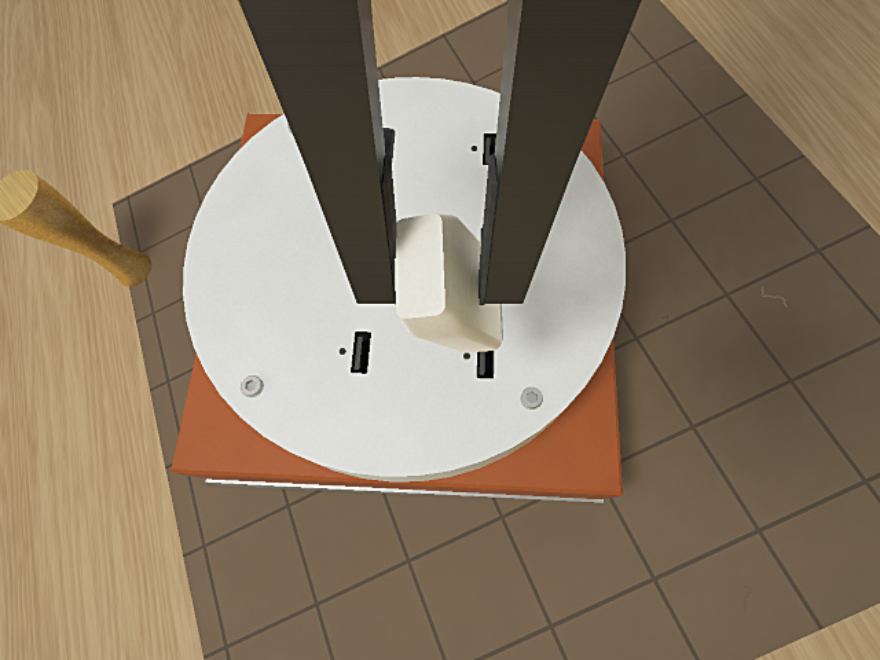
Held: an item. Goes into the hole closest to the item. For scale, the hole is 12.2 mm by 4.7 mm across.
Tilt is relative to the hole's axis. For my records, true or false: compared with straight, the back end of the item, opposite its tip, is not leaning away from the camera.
True
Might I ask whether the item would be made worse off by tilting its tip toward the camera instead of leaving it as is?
No
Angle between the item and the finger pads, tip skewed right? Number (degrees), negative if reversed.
19.7
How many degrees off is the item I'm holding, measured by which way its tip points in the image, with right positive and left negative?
15.6°
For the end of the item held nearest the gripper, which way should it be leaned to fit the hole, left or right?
right
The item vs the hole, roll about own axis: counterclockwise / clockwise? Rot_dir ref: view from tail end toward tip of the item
counterclockwise
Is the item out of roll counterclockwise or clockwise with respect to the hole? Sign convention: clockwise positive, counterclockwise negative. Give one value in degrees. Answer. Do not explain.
-2.9
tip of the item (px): (492, 314)
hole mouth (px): (485, 357)
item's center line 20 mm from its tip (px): (465, 296)
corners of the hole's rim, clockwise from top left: (477, 335), (494, 336), (493, 379), (476, 378)
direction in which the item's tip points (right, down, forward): [0.34, 0.14, 0.93]
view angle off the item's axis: 17.2°
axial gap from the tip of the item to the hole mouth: 0.0319 m
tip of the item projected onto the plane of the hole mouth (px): (485, 357)
